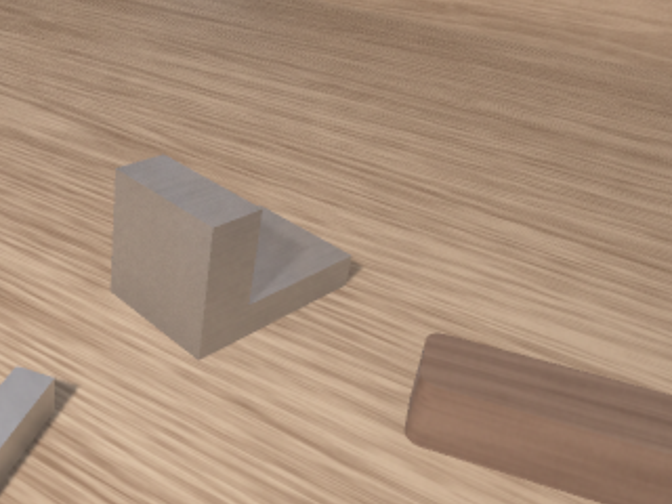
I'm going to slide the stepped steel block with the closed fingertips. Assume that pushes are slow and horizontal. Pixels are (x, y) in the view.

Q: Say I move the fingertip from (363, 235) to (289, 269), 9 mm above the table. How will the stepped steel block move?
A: It slides, and turns clockwise by about 10° (seen from above).
